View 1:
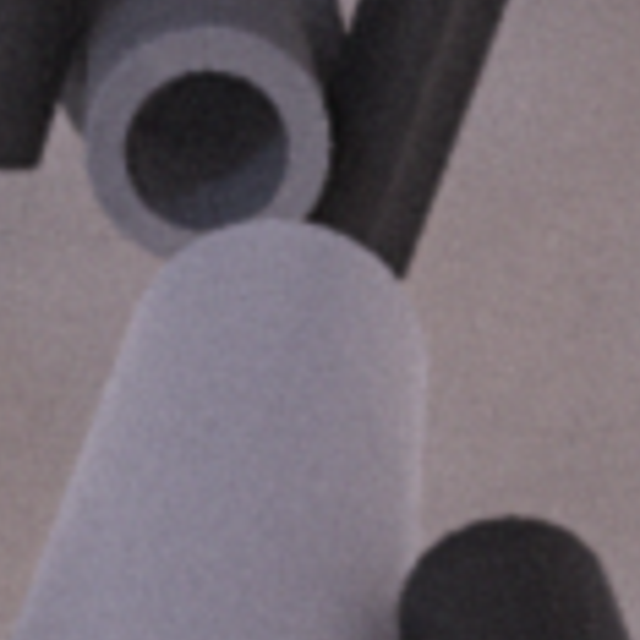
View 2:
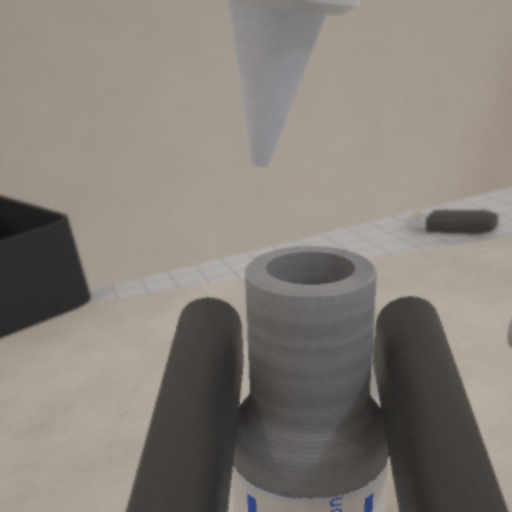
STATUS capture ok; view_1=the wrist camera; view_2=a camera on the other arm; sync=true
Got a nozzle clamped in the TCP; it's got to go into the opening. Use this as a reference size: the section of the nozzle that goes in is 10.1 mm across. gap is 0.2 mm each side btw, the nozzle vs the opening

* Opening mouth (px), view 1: (207, 152)
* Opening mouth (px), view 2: (310, 267)
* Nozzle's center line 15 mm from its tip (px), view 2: (276, 14)
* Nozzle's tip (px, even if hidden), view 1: (296, 269)
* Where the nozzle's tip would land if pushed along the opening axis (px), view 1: (284, 203)
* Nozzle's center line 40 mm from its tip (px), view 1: (238, 540)
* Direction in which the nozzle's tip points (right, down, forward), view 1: [0.11, -0.47, 0.87]
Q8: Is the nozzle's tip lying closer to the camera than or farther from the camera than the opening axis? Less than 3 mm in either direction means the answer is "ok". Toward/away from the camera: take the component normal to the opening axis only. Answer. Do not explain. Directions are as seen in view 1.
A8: Farther
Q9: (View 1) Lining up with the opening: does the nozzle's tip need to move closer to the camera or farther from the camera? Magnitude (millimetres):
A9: Closer, 4.1 mm
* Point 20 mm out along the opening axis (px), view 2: (312, 84)
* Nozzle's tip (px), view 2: (259, 164)
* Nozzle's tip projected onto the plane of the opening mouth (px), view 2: (262, 262)
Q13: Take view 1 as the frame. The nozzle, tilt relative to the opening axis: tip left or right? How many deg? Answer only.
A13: Right, 7°
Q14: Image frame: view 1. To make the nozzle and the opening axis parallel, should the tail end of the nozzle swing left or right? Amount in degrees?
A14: Right, 7°
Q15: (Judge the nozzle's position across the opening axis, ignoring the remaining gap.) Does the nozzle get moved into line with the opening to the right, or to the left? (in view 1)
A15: left
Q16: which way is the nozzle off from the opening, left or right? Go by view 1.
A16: right
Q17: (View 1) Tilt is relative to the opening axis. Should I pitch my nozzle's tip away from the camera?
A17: No.
